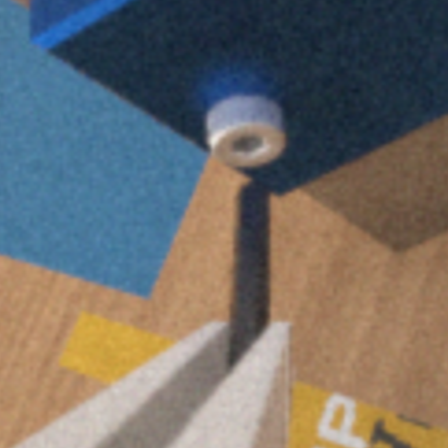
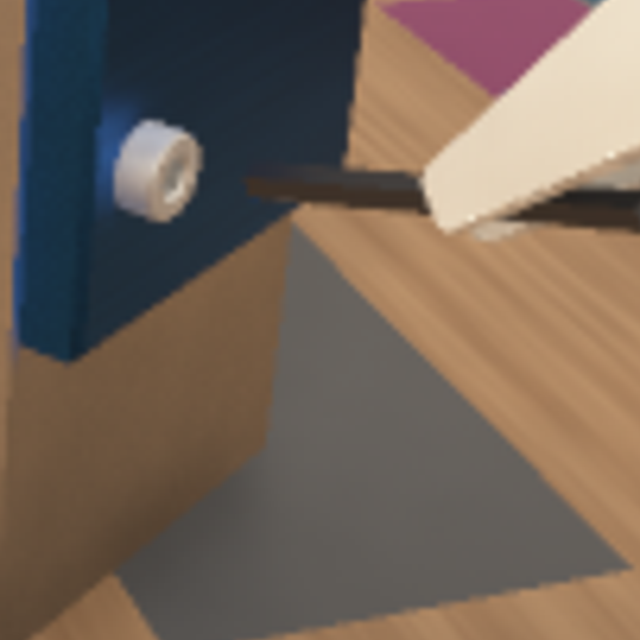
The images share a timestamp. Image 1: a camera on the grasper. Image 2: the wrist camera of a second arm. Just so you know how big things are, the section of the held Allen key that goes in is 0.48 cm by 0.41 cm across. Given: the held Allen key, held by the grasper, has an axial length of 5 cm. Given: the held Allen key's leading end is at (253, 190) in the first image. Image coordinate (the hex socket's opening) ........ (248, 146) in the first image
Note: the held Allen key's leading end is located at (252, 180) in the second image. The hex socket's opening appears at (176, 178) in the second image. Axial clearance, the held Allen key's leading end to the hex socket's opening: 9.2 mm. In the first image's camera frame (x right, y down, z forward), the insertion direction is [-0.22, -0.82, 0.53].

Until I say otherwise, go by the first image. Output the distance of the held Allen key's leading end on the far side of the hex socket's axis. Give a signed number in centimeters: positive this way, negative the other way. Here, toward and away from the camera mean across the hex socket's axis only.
-0.3
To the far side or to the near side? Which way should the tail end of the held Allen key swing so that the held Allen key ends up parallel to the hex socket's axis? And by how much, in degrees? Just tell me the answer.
11 degrees to the far side
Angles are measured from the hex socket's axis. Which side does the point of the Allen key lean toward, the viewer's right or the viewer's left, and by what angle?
The viewer's right, 7°
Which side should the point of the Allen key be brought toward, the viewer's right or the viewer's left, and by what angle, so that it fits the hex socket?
The viewer's left, 7°
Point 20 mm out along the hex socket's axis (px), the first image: (264, 268)
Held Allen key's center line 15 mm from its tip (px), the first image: (250, 277)
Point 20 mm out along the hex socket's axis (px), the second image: (329, 229)
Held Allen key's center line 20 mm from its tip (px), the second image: (413, 193)
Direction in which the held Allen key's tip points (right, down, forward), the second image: [-0.79, -0.12, 0.60]
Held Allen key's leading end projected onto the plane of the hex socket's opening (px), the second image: (183, 157)
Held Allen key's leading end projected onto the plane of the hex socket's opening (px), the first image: (246, 136)
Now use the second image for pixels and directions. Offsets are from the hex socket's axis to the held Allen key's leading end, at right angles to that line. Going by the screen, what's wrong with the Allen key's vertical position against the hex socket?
It's high
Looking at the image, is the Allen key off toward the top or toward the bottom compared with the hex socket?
It's off toward the top of the image.
